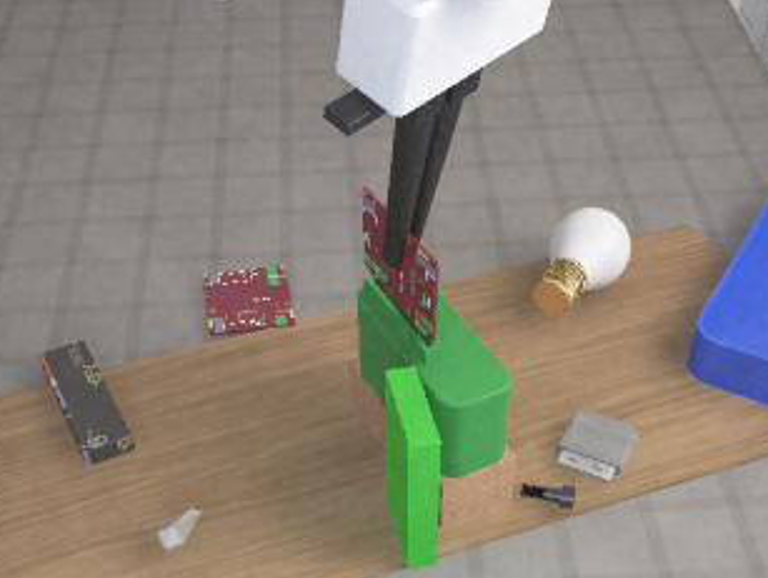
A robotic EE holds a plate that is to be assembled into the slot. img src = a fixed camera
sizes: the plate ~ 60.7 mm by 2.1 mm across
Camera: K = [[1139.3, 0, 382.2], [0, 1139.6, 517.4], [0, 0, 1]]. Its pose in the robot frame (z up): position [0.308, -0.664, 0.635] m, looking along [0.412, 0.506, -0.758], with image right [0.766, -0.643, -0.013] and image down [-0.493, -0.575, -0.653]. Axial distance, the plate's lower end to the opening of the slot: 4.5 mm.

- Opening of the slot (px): (401, 310)
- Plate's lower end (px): (399, 302)
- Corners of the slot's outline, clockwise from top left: (371, 278), (377, 276), (434, 344), (427, 347)
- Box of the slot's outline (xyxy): [371, 276, 434, 347]
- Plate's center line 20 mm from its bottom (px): (399, 275)
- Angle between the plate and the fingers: 8°
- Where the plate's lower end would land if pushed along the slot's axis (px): (399, 309)
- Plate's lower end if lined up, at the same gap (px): (401, 303)
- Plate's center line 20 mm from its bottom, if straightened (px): (399, 270)

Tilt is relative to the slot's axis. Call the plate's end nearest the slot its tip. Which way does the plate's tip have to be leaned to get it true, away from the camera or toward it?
Toward

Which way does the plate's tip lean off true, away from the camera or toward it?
Away

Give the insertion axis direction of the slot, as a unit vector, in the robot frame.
[0.00, 0.00, -1.00]

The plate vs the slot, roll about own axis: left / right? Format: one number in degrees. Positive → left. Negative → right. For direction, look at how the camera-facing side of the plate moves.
-7

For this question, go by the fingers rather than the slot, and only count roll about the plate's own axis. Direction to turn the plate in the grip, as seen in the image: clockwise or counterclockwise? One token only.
counterclockwise

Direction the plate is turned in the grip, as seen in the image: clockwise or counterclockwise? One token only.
clockwise

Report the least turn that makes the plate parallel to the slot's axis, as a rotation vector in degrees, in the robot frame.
[-8, 6, 0]
